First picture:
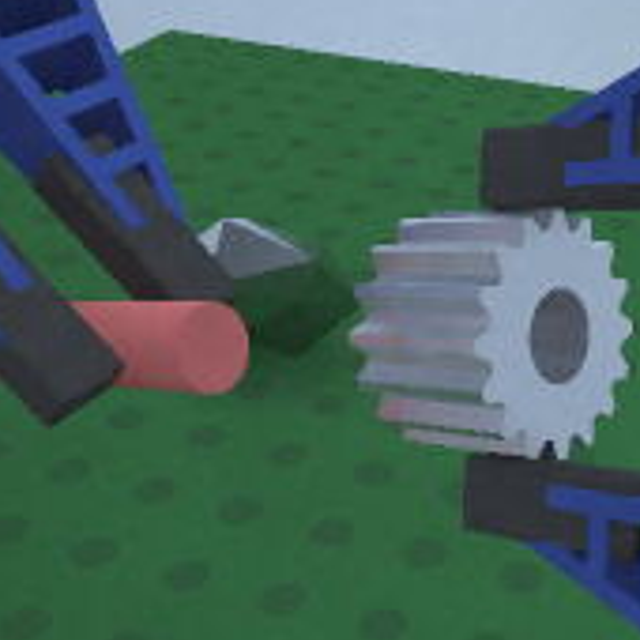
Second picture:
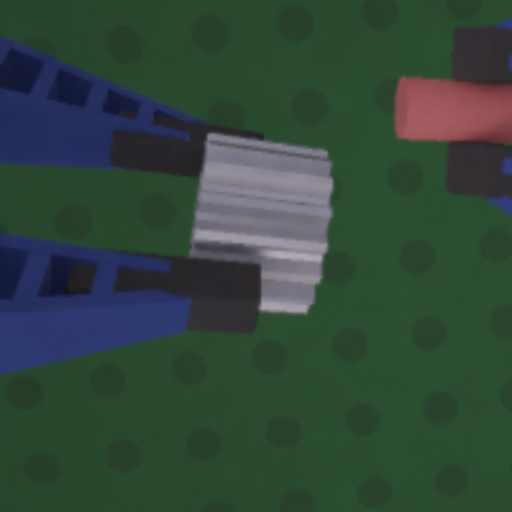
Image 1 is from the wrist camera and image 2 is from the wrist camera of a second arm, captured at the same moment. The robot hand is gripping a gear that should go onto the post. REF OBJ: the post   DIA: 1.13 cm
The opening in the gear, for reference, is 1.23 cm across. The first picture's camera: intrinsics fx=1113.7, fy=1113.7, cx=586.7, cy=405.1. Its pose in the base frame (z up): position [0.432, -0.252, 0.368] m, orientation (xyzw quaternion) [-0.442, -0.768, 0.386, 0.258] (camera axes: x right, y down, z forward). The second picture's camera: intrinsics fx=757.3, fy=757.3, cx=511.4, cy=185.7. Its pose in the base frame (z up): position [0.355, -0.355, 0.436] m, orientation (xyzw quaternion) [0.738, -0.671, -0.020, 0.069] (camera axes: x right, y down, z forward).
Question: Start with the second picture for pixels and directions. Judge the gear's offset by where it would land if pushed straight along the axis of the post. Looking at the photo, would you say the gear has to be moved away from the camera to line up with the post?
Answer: No
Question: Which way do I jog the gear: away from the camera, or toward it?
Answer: toward
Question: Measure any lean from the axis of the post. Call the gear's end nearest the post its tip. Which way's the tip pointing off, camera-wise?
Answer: Away from the camera.
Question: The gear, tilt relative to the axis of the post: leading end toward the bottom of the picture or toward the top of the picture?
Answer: down
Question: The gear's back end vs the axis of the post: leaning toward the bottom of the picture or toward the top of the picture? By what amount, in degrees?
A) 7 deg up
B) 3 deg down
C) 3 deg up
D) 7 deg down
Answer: A
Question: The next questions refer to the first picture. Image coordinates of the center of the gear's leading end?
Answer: (437, 329)
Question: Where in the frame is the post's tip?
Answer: (214, 348)
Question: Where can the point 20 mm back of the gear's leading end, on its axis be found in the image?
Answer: (551, 335)
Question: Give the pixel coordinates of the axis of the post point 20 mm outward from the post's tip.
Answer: (338, 352)
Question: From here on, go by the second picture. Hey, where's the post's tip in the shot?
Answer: (401, 107)
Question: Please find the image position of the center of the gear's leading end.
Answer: (314, 231)
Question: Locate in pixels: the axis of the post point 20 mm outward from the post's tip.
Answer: (288, 101)
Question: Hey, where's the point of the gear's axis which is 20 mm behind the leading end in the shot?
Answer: (203, 219)
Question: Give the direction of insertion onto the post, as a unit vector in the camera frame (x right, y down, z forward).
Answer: [0.94, 0.02, 0.35]
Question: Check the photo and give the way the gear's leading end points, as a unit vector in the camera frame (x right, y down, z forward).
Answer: [0.91, 0.14, 0.39]
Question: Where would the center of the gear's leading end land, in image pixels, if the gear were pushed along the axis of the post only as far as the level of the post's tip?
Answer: (385, 231)
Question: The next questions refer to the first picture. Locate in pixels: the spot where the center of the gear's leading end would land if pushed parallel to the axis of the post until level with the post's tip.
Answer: (360, 327)
